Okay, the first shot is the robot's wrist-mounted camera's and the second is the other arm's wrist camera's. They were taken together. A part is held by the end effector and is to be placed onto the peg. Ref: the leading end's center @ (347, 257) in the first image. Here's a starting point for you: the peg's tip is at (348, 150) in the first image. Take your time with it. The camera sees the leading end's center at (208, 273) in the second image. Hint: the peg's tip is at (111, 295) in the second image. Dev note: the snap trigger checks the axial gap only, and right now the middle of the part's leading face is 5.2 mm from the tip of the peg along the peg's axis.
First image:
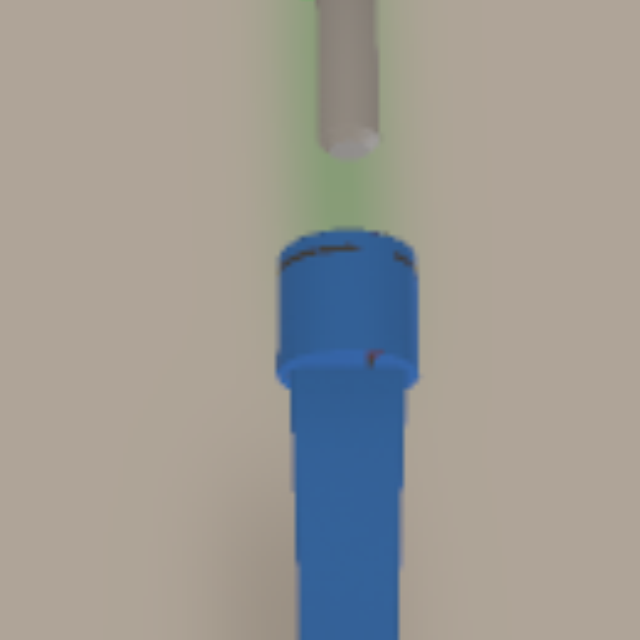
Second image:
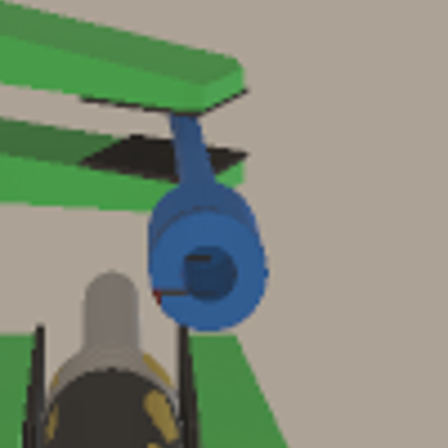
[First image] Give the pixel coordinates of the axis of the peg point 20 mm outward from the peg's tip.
(352, 384)

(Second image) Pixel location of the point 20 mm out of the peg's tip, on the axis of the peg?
(111, 225)

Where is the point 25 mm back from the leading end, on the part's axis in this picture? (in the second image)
(195, 191)

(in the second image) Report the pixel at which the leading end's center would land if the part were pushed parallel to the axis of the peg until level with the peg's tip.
(212, 293)

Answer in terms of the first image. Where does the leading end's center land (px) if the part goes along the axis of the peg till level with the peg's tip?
(347, 202)

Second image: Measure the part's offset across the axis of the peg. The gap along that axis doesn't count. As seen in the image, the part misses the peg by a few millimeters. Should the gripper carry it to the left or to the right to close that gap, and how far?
To the left, 9.5 mm

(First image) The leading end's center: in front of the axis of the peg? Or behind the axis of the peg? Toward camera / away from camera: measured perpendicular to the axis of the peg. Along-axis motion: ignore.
behind

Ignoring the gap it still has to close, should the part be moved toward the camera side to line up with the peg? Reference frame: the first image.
Yes
